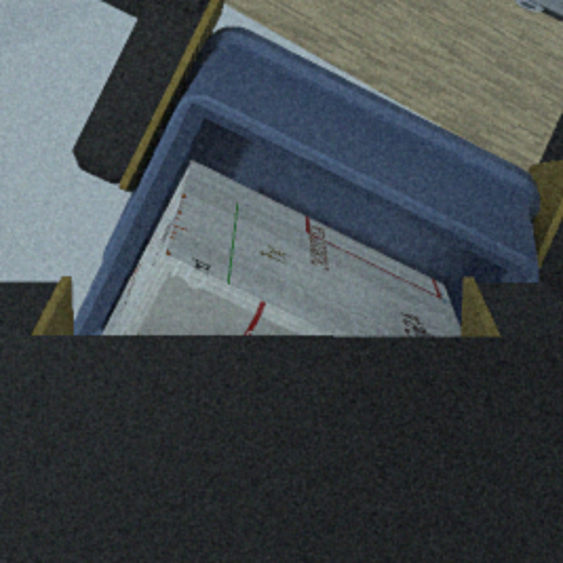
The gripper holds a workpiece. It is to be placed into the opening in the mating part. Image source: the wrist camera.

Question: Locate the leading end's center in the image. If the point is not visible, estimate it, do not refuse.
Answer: [268, 312]
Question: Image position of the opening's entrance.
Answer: [294, 309]
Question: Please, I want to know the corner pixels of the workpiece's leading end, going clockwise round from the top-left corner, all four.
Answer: [196, 169], [430, 284], [336, 446], [108, 339]
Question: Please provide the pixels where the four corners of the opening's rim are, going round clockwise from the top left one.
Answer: [200, 123], [509, 278], [378, 476], [95, 338]
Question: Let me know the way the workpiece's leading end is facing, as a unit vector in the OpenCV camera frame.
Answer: [-0.01, -0.23, 0.97]
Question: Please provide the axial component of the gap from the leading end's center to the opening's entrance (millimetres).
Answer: 4.4
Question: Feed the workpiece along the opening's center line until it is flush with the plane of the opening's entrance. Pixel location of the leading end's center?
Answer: [274, 293]
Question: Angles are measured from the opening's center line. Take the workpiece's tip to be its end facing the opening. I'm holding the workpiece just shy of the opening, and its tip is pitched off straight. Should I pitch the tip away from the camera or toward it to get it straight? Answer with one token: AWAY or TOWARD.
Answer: TOWARD
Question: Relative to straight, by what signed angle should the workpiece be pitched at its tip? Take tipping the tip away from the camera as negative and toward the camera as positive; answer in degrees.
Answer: +10°
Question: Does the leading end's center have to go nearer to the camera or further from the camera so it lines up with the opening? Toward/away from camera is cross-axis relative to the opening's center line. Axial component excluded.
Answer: further
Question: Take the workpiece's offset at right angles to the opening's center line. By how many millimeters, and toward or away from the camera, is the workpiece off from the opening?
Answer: 1.4 mm toward the camera.
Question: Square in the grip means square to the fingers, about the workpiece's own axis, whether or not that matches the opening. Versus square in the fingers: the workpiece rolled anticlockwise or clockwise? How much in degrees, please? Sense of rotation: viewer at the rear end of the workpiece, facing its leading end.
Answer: 27° clockwise
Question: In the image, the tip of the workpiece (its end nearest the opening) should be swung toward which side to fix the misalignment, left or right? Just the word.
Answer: right
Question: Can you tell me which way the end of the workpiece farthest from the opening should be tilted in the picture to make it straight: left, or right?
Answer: Left
